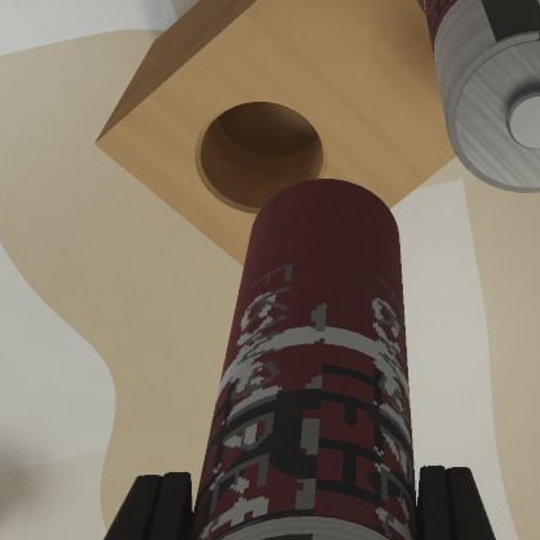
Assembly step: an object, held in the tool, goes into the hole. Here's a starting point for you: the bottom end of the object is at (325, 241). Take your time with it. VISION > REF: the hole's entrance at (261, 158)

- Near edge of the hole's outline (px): (268, 104)
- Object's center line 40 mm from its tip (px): (306, 520)
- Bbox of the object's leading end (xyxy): [250, 177, 399, 301]
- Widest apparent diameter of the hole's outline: 124 px
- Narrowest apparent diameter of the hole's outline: 106 px
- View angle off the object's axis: 34°
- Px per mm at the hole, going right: 6.5
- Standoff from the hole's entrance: 32 mm
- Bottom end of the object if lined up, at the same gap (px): (234, 285)
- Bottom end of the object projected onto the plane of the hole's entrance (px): (333, 122)

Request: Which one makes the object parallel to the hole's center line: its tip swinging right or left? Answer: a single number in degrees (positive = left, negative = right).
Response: 0

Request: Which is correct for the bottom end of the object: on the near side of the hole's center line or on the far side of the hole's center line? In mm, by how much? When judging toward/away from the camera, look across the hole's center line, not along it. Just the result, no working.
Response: Near side, 8 mm

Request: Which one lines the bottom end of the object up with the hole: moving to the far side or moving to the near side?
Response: Far side

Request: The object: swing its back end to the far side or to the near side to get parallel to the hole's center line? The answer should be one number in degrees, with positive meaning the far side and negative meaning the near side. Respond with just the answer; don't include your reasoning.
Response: 0
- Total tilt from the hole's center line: 0°
